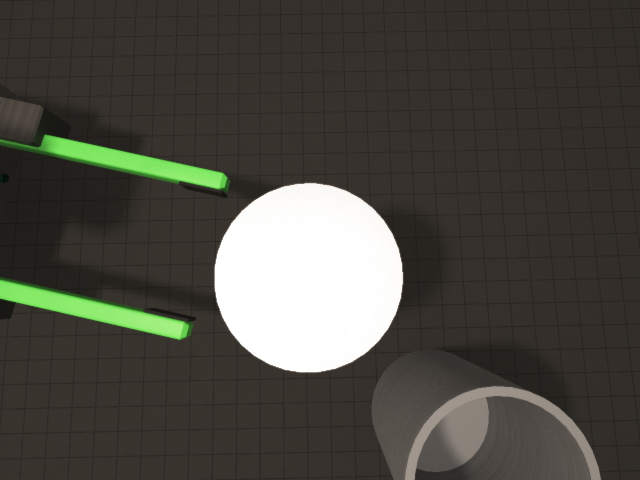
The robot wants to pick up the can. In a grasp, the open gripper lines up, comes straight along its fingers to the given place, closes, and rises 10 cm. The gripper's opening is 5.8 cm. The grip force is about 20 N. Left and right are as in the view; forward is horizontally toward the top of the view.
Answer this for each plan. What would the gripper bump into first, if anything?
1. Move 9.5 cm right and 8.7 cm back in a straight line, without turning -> The can
